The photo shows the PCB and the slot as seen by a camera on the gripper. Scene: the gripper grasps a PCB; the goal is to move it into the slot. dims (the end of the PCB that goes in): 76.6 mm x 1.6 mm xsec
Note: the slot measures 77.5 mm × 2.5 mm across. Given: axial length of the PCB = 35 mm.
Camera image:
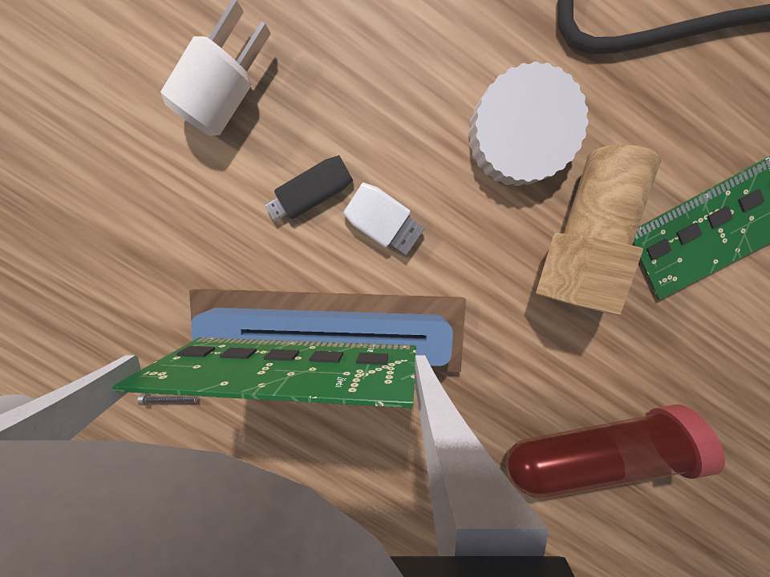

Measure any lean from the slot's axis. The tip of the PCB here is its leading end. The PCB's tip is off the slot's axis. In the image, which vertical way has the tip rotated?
Up

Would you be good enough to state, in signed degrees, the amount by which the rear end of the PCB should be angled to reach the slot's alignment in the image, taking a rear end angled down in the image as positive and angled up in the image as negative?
-4°

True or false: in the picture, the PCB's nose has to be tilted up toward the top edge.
False

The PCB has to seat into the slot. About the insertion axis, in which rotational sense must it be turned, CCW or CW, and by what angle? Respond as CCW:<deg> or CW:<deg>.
CW:2

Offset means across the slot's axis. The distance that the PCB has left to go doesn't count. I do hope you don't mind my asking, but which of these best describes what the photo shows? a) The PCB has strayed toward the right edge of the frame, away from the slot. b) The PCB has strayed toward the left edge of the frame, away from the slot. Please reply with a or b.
b

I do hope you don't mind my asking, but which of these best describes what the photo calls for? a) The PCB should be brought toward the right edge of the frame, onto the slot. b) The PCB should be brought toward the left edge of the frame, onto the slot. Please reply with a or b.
a

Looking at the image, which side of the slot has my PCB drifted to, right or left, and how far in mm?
Left, 6.1 mm

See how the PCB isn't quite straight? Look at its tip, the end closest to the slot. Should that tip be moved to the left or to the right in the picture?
Left

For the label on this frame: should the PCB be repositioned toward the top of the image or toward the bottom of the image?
Bottom

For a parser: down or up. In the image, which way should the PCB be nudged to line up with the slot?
down
